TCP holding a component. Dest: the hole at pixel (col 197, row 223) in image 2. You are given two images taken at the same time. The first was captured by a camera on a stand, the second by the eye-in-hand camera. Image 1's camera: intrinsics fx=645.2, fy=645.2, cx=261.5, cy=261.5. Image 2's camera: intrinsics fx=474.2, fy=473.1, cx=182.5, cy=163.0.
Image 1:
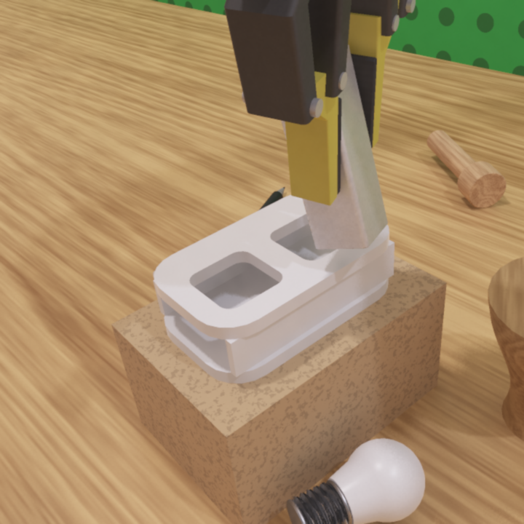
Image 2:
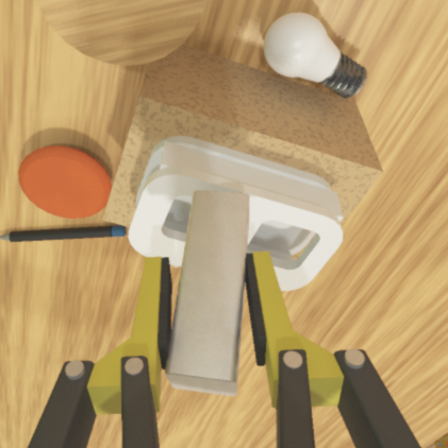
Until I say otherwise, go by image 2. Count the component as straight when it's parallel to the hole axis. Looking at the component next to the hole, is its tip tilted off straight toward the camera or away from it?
Its tip is tilted off toward the camera.
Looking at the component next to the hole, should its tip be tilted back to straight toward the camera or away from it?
Its tip should be tilted back away from the camera.
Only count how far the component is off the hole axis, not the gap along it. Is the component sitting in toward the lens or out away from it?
in
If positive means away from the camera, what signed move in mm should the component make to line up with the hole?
+20.3 mm
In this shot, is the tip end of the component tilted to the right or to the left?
It's tilted to the right.
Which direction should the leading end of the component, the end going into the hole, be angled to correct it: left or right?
left
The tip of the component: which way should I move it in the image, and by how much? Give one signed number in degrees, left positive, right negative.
4°
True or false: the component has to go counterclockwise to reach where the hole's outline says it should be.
False.
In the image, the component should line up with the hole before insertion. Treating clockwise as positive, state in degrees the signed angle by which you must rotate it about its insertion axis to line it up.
+22°
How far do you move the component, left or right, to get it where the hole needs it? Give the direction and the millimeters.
8.9 mm left
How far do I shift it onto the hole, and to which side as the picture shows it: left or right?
8.9 mm to the left
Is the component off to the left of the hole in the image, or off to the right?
It's off to the right.
